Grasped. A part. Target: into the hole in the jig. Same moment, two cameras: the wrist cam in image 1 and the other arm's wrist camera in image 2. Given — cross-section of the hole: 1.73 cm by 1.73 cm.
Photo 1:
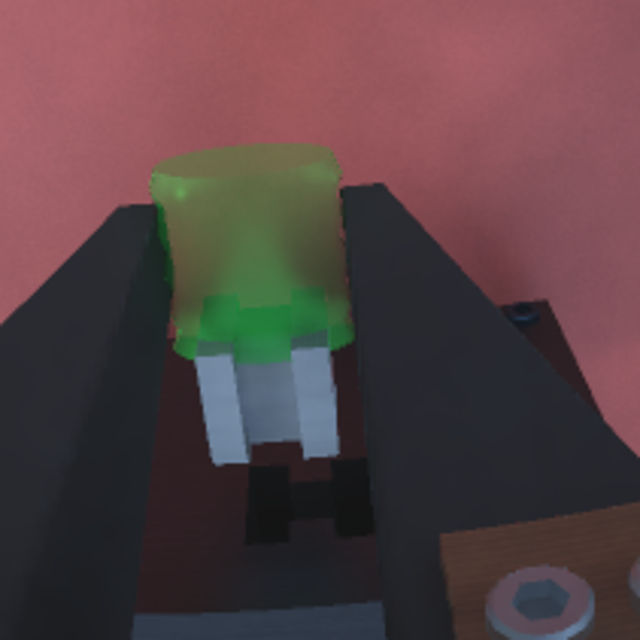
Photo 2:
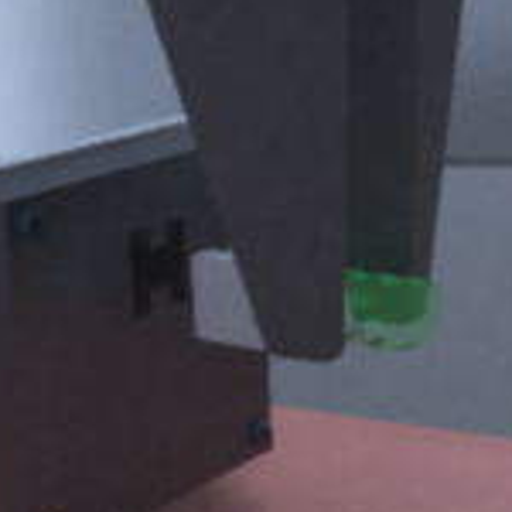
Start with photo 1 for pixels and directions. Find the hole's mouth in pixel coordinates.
(311, 499)
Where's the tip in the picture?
(276, 427)
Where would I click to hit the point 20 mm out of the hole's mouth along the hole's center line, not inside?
(296, 380)
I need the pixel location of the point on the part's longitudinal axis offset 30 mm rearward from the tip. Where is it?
(250, 227)
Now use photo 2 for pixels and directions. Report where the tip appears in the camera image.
(217, 286)
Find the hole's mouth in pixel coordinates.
(159, 267)
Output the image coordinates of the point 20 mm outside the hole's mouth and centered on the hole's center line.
(249, 281)
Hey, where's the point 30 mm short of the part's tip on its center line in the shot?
(365, 309)
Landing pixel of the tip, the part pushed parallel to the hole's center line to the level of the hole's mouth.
(170, 279)
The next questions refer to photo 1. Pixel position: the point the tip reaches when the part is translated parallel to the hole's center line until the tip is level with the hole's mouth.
(285, 487)
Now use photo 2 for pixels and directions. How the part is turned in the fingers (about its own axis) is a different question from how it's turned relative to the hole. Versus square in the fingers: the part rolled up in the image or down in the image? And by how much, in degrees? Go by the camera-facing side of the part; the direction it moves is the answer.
0°
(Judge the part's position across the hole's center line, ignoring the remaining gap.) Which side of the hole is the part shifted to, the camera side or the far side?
The far side, 4.3 mm.
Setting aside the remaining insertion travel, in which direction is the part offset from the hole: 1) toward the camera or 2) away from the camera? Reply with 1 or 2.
2
